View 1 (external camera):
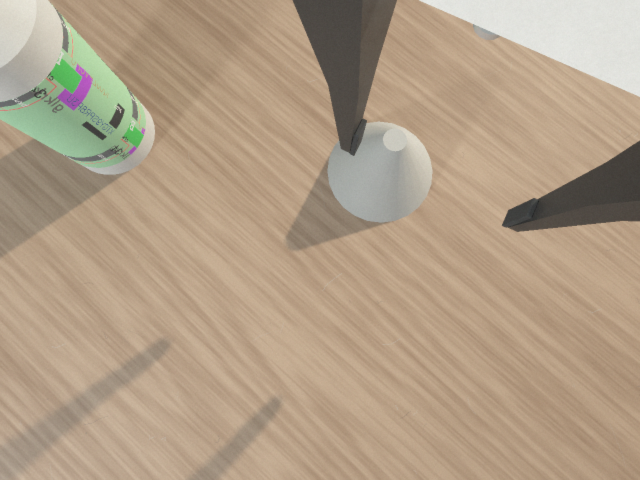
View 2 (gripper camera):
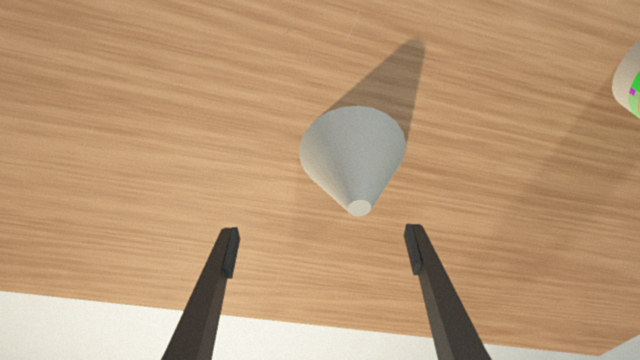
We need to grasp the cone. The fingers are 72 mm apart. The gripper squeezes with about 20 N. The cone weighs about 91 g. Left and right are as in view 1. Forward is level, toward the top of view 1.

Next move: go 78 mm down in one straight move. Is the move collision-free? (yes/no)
yes
